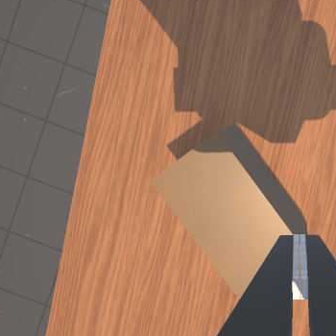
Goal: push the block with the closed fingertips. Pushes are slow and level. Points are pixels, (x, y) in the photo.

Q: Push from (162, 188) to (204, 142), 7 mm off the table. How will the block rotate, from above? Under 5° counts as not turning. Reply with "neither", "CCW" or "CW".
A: CW
